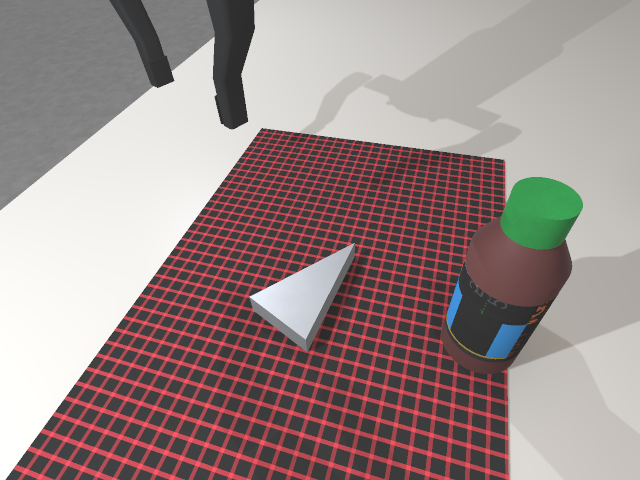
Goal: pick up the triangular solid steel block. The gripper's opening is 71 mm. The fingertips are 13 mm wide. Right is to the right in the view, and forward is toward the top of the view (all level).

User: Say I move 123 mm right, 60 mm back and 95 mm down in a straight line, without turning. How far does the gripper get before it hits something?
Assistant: About 149 mm
